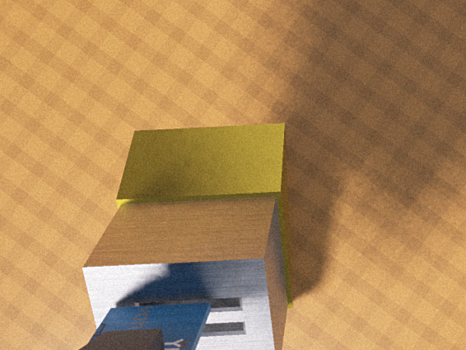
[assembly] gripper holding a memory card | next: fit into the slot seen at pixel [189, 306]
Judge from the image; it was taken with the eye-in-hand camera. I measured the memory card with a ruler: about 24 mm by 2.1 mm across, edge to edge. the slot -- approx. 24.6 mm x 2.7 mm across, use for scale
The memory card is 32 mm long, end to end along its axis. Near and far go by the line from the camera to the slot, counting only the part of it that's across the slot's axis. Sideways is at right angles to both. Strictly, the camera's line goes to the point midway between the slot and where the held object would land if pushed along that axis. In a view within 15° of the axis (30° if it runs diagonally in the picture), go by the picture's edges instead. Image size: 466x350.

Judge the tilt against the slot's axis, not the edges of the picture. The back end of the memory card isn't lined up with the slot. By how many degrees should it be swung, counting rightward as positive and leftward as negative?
+3°
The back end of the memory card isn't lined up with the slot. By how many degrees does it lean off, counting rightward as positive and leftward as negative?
-3°
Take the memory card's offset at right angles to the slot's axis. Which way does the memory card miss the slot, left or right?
left
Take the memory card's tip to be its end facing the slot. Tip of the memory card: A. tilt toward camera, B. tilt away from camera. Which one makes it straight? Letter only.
A
